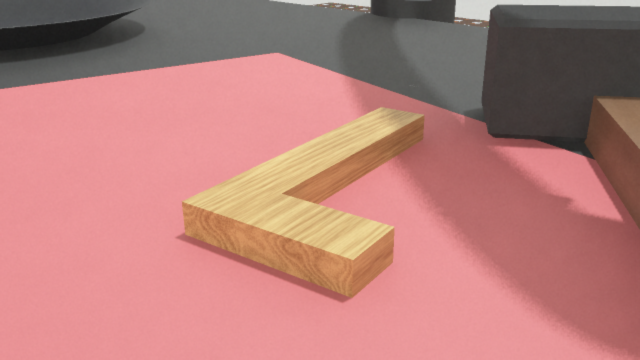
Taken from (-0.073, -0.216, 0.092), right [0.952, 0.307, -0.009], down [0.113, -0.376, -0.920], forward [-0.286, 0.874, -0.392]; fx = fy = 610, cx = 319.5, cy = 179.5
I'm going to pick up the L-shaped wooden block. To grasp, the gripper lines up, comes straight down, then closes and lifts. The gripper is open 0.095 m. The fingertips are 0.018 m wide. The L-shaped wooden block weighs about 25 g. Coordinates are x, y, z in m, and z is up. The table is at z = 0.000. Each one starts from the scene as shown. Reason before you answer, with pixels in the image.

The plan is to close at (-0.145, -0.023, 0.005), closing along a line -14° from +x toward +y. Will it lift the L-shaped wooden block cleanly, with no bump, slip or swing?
Open fingertips: (200, 153) and (418, 205)
Their height above the table: 0.005 m
Way in: clear.
The fingers overlap it by 0.006 m from their tips.
Width at the pads: 0.022 m
Once gripped, the pads press on it head-on.
Weight: about 25 g
Center of mass: (322, 180), 0.008 m horizontally from the middle of where it's gripped
The pads can hold that.
Answer: Yes

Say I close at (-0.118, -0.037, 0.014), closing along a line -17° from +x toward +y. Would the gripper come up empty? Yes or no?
Open fingertips: (249, 148) and (500, 212)
Their height above the table: 0.014 m
Way in: clear.
Between the pads: nothing. They close 0.002 m short of it.
Answer: Yes
